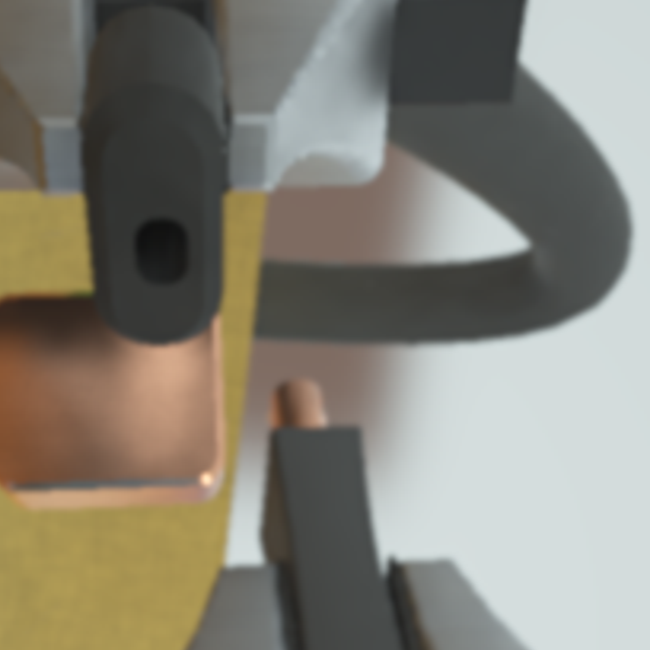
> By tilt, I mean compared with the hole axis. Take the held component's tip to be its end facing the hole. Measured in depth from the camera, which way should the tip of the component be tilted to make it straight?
Away from the camera
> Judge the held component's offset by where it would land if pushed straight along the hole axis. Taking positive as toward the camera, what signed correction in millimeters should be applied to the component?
+11 mm
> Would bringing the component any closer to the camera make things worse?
No
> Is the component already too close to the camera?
No
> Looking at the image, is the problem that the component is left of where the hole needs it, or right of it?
It's right of it.
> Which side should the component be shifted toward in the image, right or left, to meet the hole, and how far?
Left, 13 mm
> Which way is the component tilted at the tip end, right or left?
Left
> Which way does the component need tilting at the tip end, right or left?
Right
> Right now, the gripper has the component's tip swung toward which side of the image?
Left
